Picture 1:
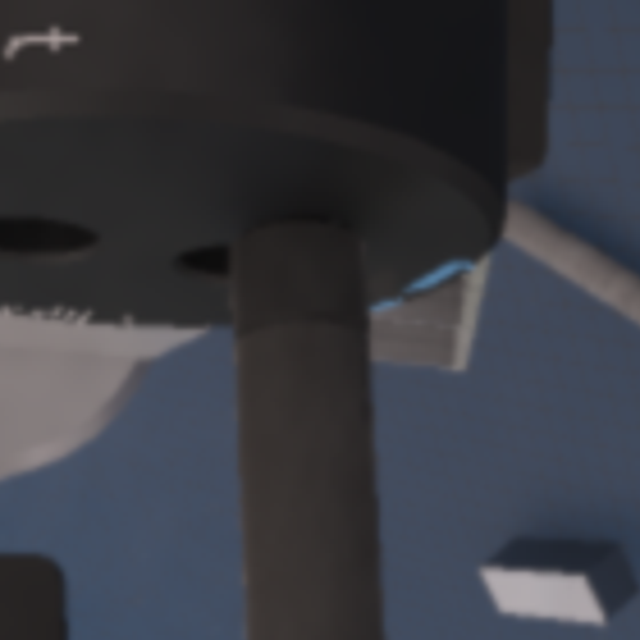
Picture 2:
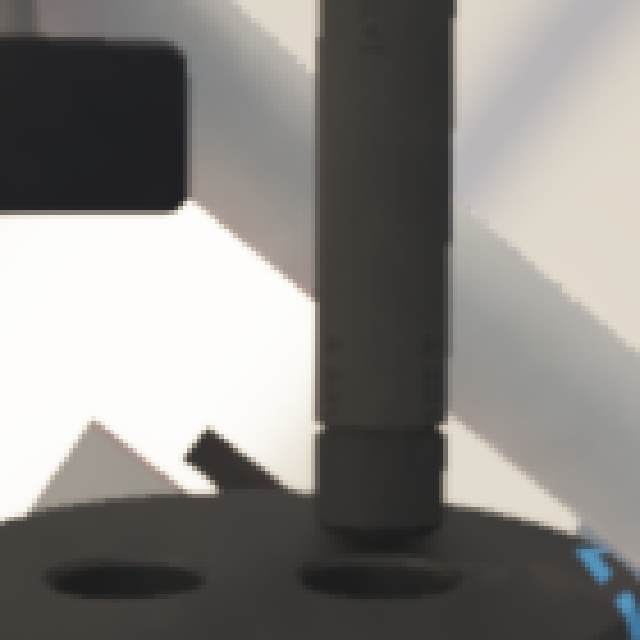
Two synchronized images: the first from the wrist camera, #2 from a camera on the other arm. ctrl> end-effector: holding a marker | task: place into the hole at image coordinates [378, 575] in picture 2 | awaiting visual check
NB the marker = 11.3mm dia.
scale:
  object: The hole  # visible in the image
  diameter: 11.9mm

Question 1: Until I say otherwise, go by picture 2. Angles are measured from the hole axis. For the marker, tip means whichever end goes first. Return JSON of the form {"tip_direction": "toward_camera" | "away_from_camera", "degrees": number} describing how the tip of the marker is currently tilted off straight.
{"tip_direction": "toward_camera", "degrees": 7}
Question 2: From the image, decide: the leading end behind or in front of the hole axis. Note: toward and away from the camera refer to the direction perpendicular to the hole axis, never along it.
behind
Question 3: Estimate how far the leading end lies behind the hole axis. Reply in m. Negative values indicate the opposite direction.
0.012
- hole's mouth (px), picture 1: (243, 266)
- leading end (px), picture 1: (297, 239)
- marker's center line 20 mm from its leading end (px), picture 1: (308, 475)
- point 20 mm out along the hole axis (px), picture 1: (243, 488)
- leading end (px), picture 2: (378, 531)
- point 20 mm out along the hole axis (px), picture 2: (382, 315)
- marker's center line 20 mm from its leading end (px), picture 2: (382, 293)
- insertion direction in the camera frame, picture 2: [0.00, 0.97, 0.24]
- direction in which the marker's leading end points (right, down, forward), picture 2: [-0.01, 0.99, 0.12]
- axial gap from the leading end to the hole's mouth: 0.001 m
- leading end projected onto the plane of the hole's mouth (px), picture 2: (378, 539)
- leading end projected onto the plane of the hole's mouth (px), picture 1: (297, 230)
